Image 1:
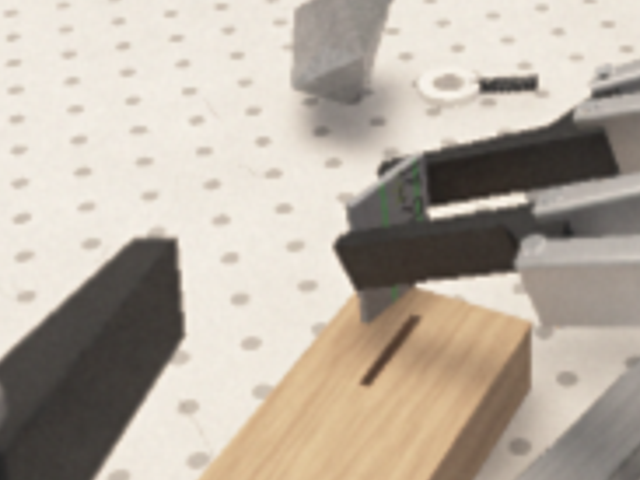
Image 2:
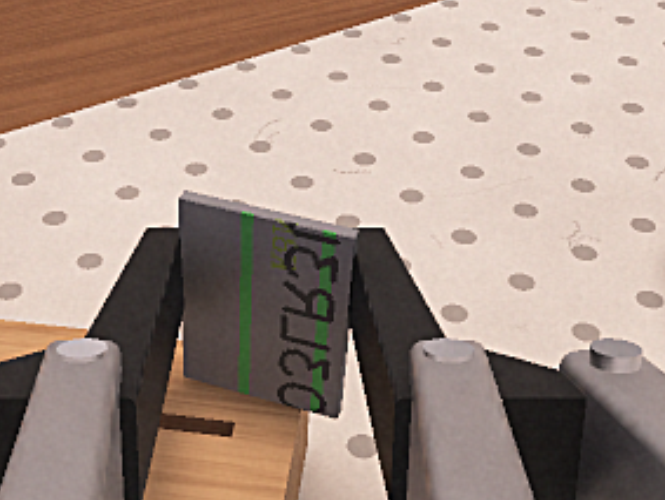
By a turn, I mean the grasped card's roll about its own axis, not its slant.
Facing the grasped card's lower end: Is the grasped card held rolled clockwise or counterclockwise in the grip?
counterclockwise

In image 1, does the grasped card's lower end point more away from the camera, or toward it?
away
